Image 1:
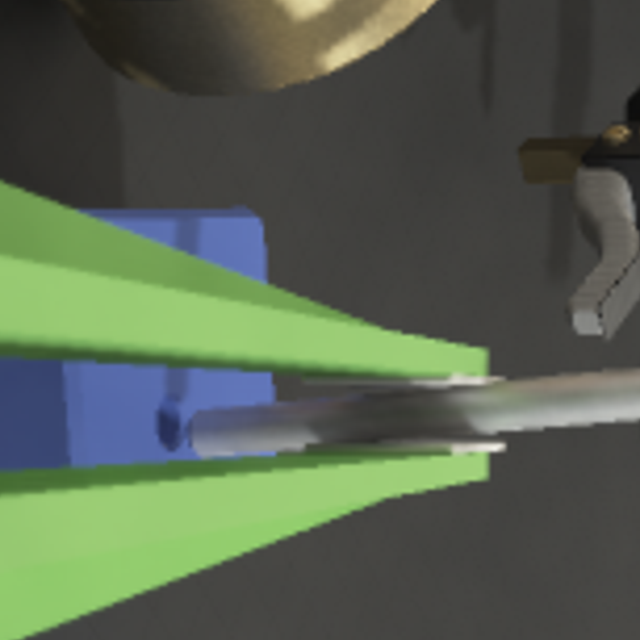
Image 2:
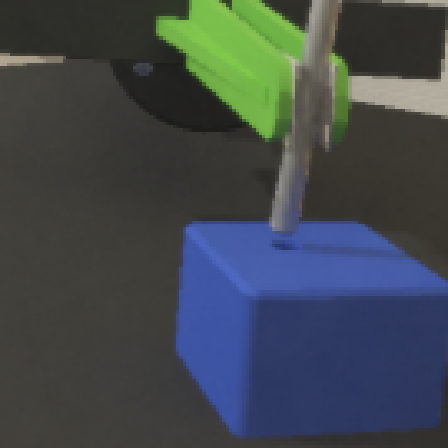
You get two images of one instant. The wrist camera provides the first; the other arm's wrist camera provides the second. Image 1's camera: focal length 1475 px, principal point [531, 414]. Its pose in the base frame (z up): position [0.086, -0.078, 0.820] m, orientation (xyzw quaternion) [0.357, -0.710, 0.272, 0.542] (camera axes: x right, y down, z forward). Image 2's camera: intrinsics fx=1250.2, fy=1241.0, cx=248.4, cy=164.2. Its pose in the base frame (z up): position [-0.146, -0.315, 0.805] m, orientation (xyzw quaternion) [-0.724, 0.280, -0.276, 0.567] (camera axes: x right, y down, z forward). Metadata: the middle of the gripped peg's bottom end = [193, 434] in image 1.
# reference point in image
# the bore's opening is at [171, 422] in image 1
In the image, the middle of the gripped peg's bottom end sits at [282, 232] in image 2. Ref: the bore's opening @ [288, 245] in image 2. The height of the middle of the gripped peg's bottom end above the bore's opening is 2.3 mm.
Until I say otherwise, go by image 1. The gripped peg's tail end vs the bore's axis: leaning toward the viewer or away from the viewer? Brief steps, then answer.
If it were straight, the gripped peg would be seen about 62° from end-on
It's seen about 64° from end-on
Its tail end leans 64 - 62 = 2° away from the viewer, so its tip points toward the viewer
Final answer: Away

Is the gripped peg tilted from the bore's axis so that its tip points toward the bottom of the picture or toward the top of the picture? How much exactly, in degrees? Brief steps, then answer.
Tip at [193, 434]
30 mm back along its center line: [492, 407]
If it were straight, that would be at [490, 435]
The difference has a component of 28.8 px toward the top of the picture
At about 10.89 px/mm, that's 28.8 / 10.89 = 2.6 mm
Its tail end leans asin(2.6 / 30) = 5° that way, so its tip points toward the bottom of the picture
Final answer: 5° down
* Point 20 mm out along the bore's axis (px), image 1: [364, 422]
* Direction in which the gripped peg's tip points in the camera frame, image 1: [-0.97, 0.09, 0.22]
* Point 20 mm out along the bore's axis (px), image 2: [298, 130]
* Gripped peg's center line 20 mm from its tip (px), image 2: [304, 118]
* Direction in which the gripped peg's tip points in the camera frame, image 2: [-0.17, 0.96, 0.23]
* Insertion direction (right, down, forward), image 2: [-0.08, 0.98, 0.21]
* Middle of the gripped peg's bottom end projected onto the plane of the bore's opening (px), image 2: [281, 245]
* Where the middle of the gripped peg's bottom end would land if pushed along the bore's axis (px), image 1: [172, 434]
